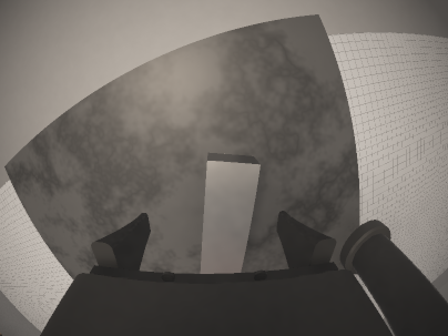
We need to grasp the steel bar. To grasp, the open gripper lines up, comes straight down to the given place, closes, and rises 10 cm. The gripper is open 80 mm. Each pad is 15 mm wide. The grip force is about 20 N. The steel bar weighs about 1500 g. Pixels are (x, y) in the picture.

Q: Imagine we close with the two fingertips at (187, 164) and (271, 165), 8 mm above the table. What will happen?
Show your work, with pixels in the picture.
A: Way in: clear.
The fingers overlap it by 23 mm from their tips.
Width at the pads: 45 mm
Once gripped, the pads press on it head-on.
Weight: about 1500 g
Center of mass: (224, 227), 66 mm horizontally from the middle of where it's gripped
That's more twist than the pads can resist.
Answer: It swings in the fingers, since they grip too far from its center of mass.
